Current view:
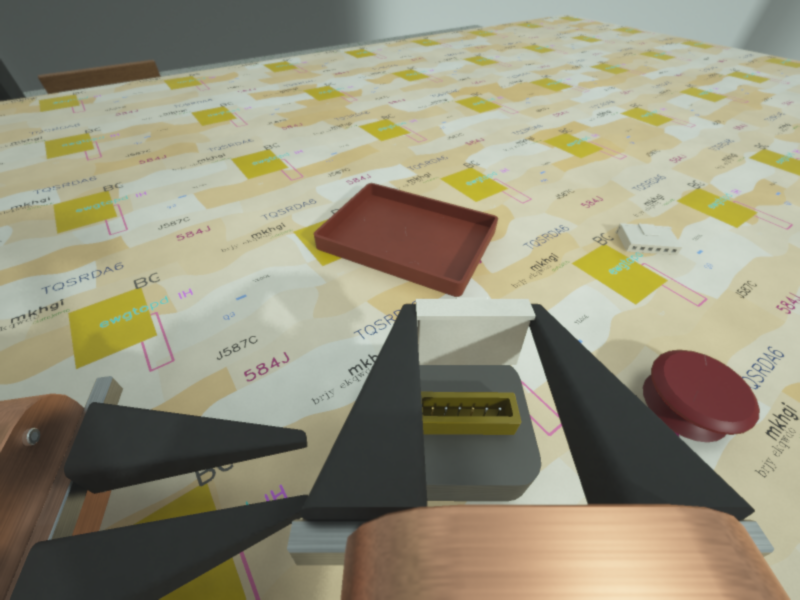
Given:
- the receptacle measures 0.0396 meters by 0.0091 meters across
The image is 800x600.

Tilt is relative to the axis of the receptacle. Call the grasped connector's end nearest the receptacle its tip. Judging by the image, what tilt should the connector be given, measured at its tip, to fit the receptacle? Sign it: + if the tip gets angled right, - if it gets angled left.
-3°
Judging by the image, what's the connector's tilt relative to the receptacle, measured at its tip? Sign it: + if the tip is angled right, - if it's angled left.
3°
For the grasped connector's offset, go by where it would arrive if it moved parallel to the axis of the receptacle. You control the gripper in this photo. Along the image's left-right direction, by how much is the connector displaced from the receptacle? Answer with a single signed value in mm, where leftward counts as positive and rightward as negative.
+5.8 mm
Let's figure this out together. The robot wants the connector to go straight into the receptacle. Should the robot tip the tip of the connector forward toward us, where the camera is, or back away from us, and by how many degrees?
Back away from us, 6 degrees.
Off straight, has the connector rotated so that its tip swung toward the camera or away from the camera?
Toward the camera
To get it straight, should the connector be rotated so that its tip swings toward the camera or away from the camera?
Away from the camera
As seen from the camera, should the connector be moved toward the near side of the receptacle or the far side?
near
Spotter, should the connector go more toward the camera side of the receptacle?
Yes
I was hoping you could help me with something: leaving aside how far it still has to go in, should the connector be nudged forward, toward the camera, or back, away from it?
forward
